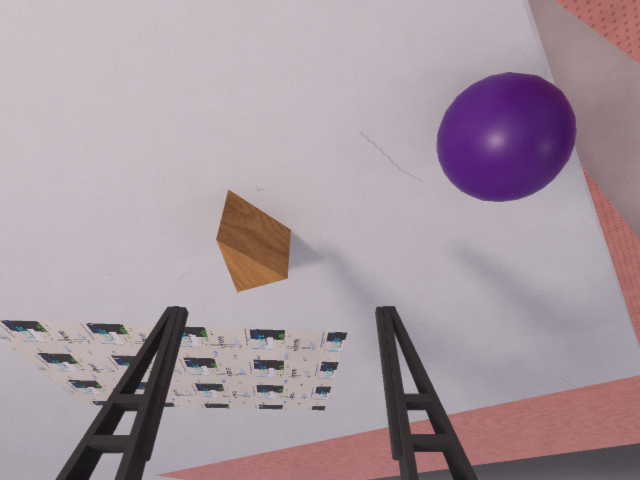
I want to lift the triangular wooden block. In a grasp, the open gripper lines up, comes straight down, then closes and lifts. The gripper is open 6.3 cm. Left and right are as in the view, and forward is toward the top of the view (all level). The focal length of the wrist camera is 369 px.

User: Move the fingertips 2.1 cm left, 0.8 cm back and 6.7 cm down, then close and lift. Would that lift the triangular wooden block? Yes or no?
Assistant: No

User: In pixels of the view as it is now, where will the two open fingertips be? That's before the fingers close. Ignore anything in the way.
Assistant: (180, 194) and (314, 194)

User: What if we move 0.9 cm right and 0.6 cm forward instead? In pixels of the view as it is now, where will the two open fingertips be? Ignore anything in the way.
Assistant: (210, 299) and (405, 299)

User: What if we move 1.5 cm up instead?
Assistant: (176, 352) and (380, 351)

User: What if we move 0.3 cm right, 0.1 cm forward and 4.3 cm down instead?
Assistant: (218, 217) and (372, 217)
